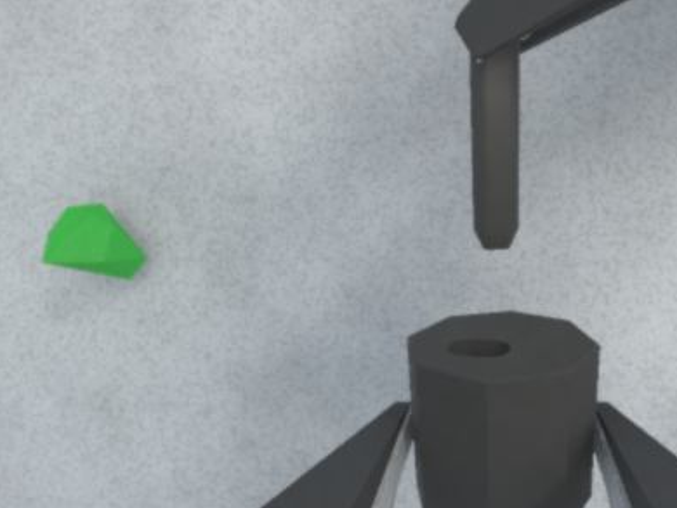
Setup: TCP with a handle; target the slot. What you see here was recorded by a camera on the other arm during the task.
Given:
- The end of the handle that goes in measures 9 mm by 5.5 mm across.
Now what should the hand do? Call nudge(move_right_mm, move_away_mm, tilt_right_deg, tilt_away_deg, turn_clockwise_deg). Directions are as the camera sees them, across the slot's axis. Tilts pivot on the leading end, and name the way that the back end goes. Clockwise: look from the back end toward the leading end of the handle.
nudge(-3.6, -5.9, 0, 0, 21)
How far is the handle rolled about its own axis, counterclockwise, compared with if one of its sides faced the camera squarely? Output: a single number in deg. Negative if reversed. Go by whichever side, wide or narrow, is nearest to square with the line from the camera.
13
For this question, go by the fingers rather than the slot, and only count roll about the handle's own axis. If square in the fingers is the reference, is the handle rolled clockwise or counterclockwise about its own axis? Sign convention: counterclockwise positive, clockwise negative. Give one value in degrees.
21
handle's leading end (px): [496, 248]
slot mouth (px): [479, 347]
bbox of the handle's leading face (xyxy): [482, 246, 509, 250]
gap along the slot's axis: 18.6 mm
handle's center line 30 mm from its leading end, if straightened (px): [494, 81]
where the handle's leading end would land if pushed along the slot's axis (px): [497, 336]
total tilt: 0 degrees
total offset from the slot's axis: 6.9 mm
